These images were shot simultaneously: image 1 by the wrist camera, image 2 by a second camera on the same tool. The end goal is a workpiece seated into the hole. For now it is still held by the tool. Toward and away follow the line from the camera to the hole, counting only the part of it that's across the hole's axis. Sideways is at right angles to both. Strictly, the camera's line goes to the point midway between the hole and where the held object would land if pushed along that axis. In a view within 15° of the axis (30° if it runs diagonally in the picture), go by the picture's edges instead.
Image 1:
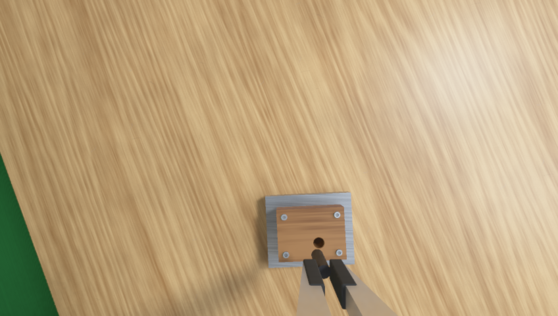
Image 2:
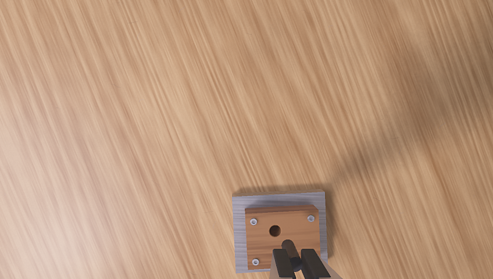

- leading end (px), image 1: [317, 254]
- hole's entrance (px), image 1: [318, 243]
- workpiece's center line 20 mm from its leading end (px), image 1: [321, 265]
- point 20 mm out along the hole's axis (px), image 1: [321, 249]
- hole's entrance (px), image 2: [275, 231]
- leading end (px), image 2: [287, 245]
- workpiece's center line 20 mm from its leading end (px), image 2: [292, 256]
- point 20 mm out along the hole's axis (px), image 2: [278, 240]
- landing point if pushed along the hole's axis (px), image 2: [281, 230]
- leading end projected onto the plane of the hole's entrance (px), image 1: [313, 243]

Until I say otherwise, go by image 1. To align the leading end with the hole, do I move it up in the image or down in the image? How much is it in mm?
0.3 mm up

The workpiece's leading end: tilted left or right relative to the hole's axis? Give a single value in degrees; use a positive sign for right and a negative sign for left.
-1

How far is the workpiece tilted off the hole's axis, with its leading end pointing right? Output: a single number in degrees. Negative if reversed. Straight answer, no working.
-1

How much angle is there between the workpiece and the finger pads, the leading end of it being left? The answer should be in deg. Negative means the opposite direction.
0

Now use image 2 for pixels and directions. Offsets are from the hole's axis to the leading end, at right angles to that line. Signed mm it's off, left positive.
-3.9 mm

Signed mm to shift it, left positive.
3.9 mm
